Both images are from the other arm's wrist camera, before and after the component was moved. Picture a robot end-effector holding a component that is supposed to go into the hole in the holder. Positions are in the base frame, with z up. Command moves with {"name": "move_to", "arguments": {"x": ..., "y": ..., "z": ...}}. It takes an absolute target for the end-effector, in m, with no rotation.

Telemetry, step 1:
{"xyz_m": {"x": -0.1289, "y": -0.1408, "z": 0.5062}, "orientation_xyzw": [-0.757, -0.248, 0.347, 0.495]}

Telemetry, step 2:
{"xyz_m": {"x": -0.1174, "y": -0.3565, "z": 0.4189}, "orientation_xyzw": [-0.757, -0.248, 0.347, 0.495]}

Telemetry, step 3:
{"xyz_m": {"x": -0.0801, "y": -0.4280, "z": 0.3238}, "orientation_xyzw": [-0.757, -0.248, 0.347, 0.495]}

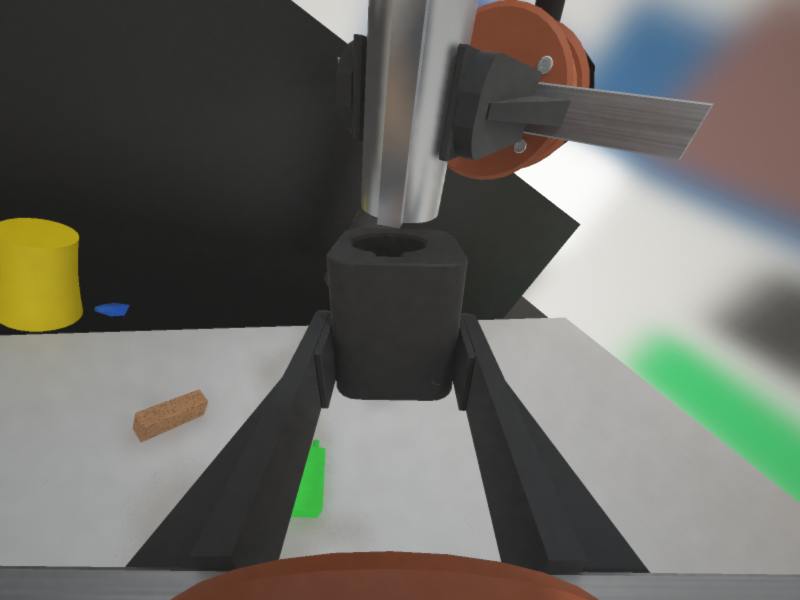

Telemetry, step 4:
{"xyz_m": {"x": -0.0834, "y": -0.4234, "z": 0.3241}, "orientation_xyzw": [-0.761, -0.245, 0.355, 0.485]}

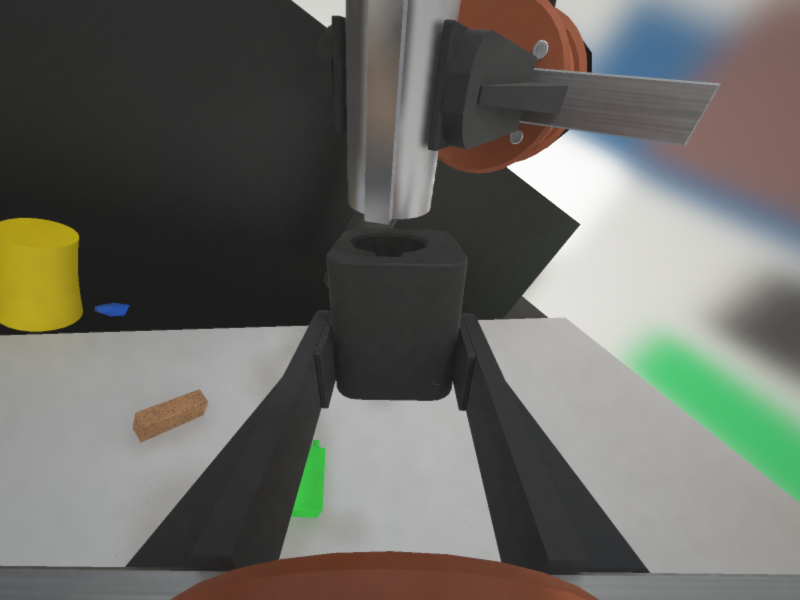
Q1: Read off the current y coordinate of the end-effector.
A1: -0.4234 m

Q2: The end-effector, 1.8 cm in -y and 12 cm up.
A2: {"name": "move_to", "arguments": {"x": -0.0834, "y": -0.4414, "z": 0.4441}}
